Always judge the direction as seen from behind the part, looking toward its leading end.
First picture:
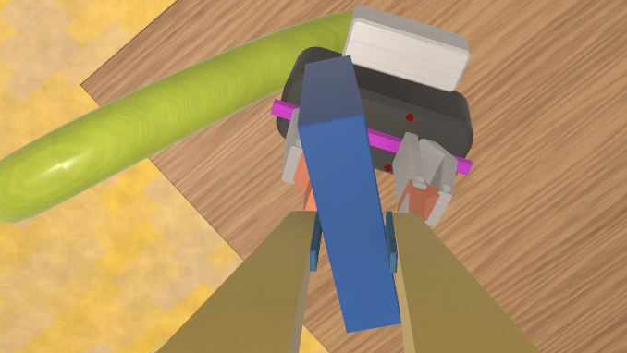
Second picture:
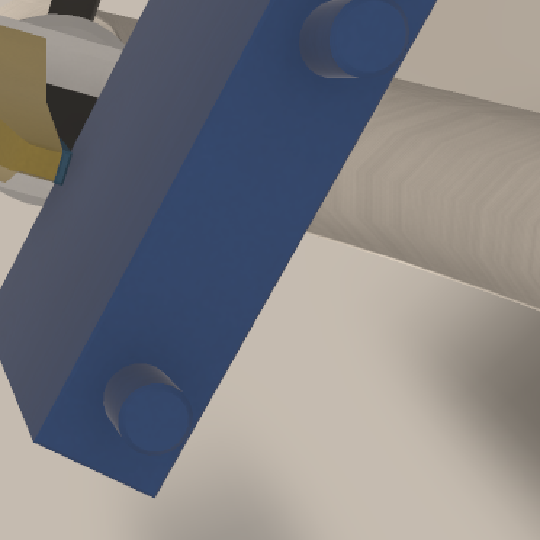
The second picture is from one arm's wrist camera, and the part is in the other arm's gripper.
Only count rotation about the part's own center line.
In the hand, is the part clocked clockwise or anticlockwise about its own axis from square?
anticlockwise
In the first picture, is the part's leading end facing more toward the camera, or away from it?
away
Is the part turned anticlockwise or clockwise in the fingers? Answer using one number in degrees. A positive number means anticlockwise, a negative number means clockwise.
11
